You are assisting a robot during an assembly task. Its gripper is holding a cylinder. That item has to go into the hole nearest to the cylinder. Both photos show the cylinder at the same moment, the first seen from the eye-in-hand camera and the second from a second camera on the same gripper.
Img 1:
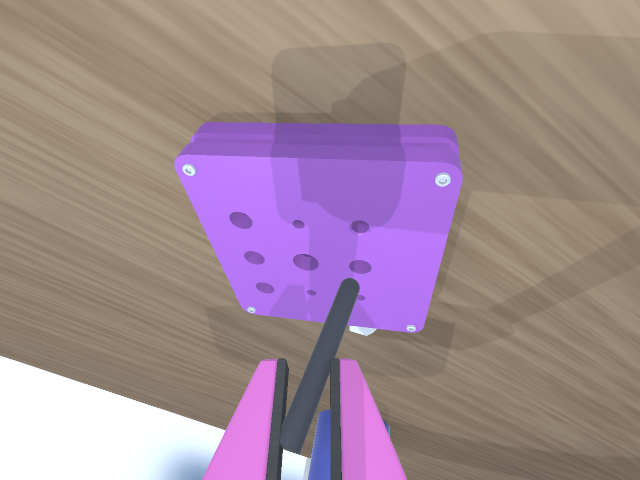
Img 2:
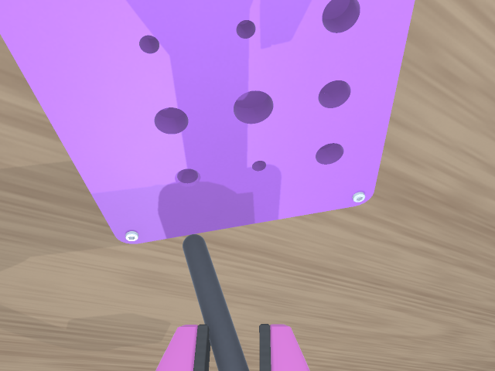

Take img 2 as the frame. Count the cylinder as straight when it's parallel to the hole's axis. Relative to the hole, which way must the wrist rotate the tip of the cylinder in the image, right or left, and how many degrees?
Right, 11 degrees
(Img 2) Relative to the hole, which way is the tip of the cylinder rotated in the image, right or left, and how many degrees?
Left, 11 degrees
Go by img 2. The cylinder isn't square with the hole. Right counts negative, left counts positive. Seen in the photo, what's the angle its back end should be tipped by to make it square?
11°
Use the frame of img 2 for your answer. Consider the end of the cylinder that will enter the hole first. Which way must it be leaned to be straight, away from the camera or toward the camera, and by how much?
Toward the camera, 2°
